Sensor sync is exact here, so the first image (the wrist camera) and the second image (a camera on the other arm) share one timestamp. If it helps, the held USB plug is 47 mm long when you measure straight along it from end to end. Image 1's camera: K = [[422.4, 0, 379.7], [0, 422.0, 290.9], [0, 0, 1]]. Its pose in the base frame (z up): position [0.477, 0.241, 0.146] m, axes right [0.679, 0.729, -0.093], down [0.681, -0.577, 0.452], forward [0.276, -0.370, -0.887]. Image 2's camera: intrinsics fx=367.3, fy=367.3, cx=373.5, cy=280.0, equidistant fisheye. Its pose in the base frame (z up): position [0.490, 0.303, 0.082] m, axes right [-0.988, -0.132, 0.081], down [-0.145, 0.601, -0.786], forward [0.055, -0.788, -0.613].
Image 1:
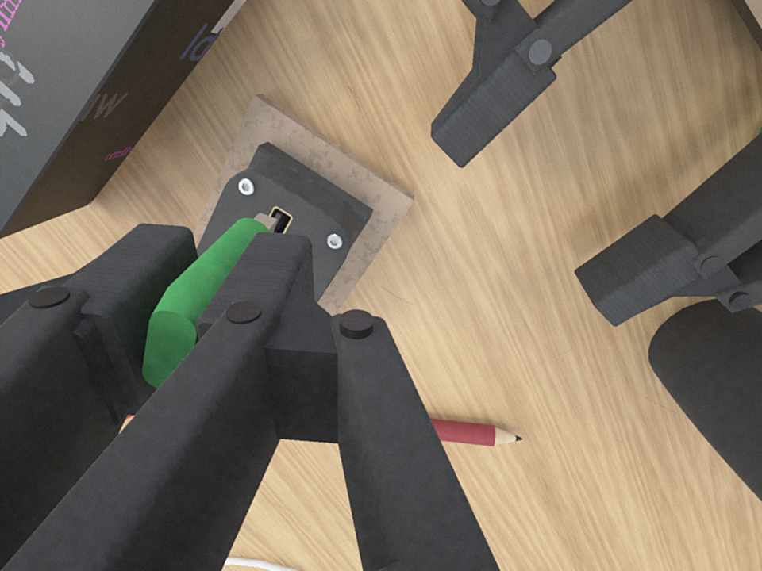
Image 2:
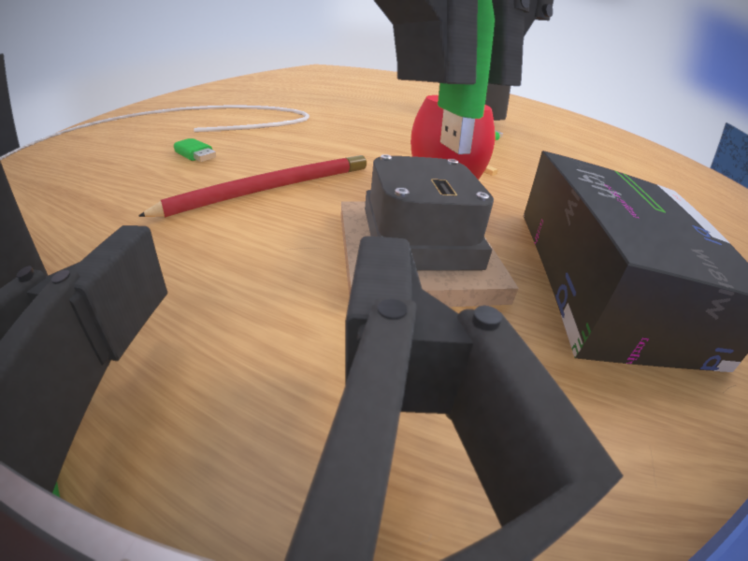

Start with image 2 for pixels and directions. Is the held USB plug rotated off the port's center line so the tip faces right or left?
right

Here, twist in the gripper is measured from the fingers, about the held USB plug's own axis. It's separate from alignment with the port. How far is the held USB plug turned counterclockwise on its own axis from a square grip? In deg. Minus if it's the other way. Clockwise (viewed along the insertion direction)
-18

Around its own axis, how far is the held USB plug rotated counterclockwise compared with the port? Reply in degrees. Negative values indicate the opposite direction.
11

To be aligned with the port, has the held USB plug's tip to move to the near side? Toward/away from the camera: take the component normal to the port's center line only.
no

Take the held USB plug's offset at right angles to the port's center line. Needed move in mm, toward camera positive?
-4.3 mm

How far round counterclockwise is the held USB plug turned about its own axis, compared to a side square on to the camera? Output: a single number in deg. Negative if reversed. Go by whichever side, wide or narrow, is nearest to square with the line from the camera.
31
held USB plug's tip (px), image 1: (262, 237)
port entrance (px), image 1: (273, 230)
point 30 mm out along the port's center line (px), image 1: (231, 273)
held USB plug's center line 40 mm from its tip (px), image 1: (190, 326)
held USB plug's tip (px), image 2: (454, 148)
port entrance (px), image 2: (443, 187)
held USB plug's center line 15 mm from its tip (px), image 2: (460, 102)
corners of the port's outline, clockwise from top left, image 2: (431, 179), (445, 180), (456, 195), (441, 194)
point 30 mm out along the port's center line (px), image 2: (458, 101)
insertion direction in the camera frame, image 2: [-0.08, 0.79, 0.61]
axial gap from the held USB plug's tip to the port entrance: 15.7 mm
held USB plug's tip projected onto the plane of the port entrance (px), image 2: (446, 192)
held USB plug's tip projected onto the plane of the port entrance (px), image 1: (281, 218)

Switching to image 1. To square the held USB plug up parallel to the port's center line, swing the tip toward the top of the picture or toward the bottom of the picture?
down
